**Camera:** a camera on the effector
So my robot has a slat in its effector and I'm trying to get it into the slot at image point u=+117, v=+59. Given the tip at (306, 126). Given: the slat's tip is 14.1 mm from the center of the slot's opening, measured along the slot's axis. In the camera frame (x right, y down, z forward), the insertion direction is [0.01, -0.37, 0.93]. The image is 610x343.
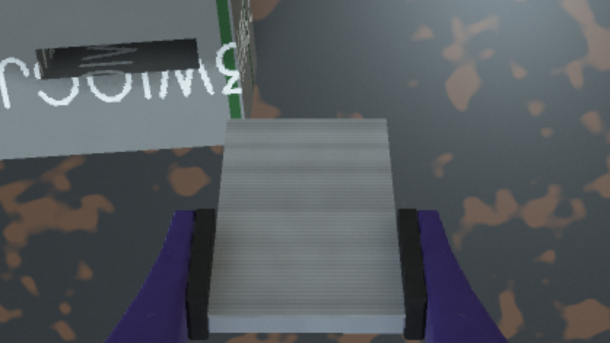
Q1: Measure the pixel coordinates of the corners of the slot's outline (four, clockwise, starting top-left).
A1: (35, 49), (196, 38), (200, 68), (41, 79)
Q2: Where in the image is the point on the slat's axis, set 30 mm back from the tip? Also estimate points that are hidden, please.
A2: (306, 289)
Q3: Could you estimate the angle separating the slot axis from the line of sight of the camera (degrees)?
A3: 29.9°
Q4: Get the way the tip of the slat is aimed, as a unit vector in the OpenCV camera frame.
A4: [0.00, -0.50, 0.87]
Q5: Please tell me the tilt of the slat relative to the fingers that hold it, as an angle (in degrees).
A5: 0.4°
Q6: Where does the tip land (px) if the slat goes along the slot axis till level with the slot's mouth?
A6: (307, 77)
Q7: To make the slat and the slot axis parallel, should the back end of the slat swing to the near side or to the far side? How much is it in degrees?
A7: Near side, 7.7°
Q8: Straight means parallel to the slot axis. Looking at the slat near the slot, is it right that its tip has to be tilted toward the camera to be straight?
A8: No
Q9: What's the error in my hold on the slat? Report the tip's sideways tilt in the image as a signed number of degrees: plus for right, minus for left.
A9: -2.2°
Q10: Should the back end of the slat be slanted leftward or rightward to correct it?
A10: It should be slanted leftward.
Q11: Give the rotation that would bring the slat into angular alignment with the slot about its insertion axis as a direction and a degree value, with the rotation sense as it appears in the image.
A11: anticlockwise 4.8 deg
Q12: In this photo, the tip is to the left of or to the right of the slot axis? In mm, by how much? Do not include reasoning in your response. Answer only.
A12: Right, 29.3 mm
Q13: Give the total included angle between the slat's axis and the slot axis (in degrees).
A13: 8.0°
